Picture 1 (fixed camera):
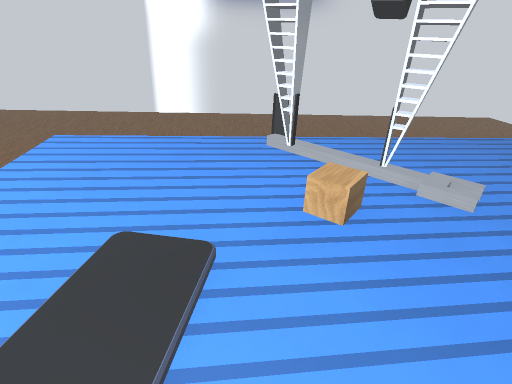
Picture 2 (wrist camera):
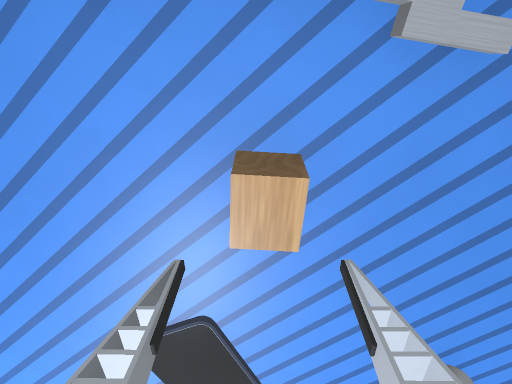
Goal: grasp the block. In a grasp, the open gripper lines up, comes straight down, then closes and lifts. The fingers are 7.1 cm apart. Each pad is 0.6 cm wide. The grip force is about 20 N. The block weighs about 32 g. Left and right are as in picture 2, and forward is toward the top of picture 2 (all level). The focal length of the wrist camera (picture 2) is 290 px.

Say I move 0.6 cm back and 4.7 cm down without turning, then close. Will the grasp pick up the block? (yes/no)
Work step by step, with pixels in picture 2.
Open fingertips: (203, 220) and (319, 220)
Their height above the table: 0.7 cm
Way in: clear.
The fingers overlap it by 2.7 cm from their tips.
Width at the pads: 3.6 cm
Once gripped, the pads press on it head-on.
Weight: about 32 g
Center of mass: (266, 199), 2.1 cm horizontally from the middle of where it's gripped
The pads can hold that.
Answer: yes

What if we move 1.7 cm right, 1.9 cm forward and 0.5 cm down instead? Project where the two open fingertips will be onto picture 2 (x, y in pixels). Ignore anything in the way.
(221, 224) and (383, 223)

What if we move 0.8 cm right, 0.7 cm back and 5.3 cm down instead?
(217, 216) and (330, 215)

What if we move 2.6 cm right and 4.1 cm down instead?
(245, 217) and (368, 217)

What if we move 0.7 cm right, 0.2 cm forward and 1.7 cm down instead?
(206, 238) and (347, 238)

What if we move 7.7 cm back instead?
(199, 368) and (322, 369)

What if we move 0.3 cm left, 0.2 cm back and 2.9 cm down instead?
(192, 230) and (321, 230)

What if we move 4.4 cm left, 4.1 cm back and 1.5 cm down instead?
(121, 302) and (246, 302)
